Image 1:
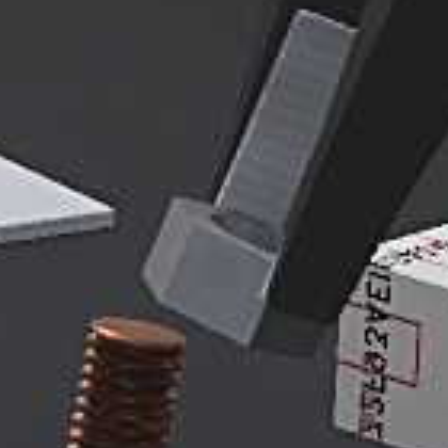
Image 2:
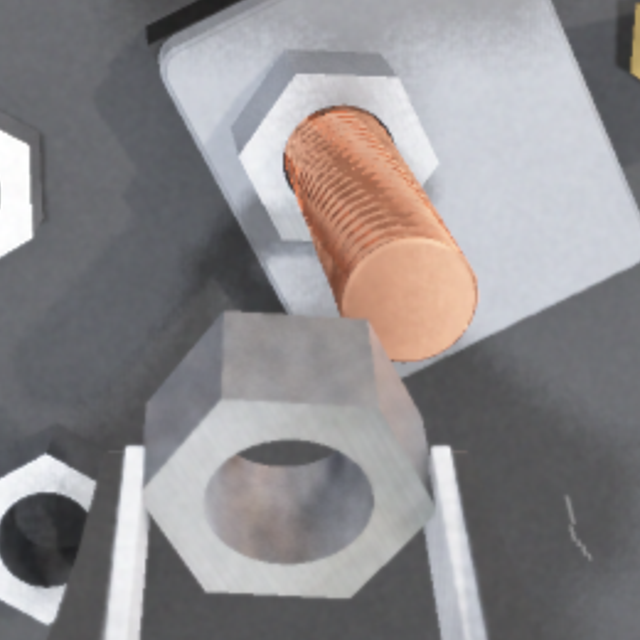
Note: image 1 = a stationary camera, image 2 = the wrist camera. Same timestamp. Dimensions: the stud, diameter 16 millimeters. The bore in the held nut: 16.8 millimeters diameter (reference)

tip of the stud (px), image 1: [138, 329]
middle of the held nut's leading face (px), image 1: [225, 317]
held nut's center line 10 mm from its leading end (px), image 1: [250, 258]
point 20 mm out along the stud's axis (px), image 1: [160, 205]
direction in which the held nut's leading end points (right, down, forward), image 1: [-0.38, 0.92, 0.11]
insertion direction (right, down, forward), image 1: [-0.17, 0.98, 0.05]
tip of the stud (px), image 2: [411, 302]
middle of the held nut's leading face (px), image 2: [284, 408]
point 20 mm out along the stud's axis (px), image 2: [457, 393]
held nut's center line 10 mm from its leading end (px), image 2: [287, 477]
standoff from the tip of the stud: 6.7 mm
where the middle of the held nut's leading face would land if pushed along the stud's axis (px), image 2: [277, 377]
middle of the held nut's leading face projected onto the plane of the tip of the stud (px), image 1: [217, 360]
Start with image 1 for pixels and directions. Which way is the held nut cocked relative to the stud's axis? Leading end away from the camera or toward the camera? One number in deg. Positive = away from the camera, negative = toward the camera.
2
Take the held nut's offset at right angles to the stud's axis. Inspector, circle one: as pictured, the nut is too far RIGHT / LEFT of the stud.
Right
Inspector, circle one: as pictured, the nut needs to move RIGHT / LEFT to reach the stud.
Left
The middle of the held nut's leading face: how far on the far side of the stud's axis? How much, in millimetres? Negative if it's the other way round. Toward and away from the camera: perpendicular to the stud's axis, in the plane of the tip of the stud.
-11.4
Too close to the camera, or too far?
Too close.
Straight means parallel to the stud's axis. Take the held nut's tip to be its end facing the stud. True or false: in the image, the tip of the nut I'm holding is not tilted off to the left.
False
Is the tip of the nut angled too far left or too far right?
Too far left
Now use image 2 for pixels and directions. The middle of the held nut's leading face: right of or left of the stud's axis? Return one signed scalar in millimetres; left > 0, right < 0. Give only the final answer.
17.0
